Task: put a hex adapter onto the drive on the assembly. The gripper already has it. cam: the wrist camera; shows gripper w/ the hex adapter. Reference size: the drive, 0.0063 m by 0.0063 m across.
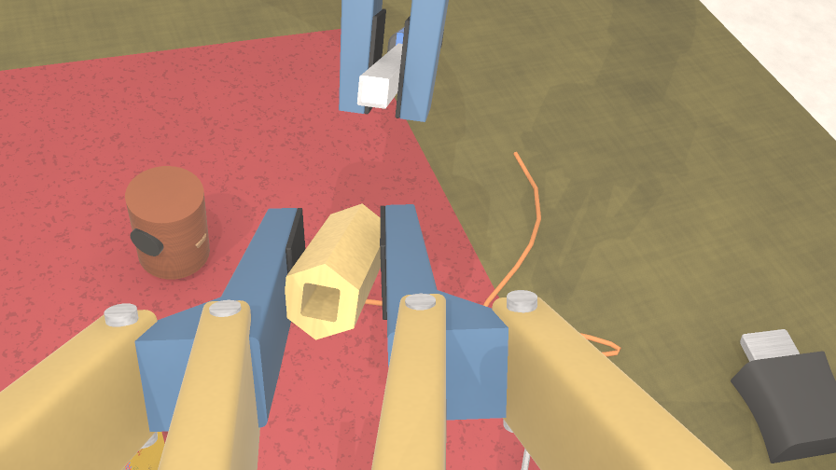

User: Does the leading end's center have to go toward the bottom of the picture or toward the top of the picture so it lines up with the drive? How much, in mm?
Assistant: 32 mm up

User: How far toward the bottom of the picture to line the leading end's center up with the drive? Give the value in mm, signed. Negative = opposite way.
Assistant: -32

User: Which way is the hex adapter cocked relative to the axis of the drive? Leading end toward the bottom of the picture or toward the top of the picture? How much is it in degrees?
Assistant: 1 degree up

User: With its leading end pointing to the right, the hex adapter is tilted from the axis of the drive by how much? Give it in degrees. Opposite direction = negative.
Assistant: 2

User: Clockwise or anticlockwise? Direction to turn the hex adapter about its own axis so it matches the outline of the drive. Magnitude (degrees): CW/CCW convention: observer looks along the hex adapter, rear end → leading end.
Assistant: 2 degrees anticlockwise

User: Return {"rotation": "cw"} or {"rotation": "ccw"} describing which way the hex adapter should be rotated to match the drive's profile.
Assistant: {"rotation": "ccw"}
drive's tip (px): (372, 92)
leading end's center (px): (358, 235)
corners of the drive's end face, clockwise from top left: (361, 78), (385, 82), (383, 106), (358, 103)
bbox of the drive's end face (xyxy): [358, 78, 385, 106]
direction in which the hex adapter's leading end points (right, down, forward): [0.12, -0.34, 0.93]
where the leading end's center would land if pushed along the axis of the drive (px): (358, 235)
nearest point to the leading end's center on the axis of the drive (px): (372, 93)
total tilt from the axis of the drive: 2 degrees
